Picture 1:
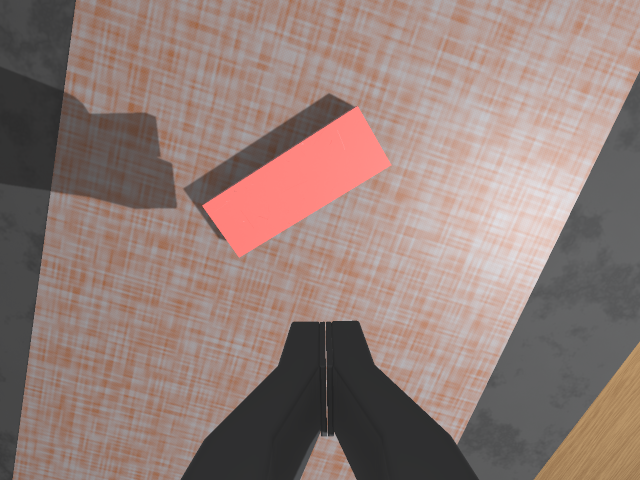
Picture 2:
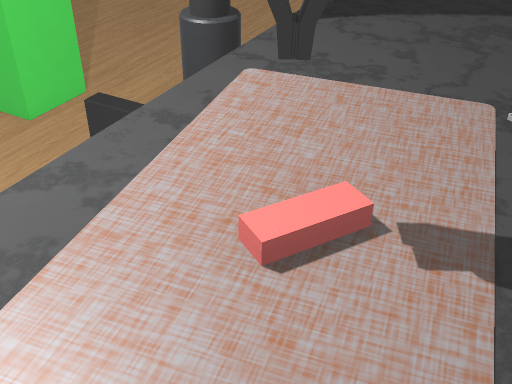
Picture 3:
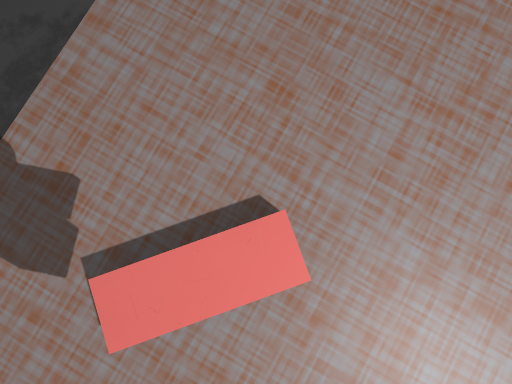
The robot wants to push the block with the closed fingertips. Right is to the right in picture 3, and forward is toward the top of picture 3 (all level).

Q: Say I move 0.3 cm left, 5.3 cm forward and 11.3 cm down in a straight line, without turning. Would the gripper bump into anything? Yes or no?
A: Yes
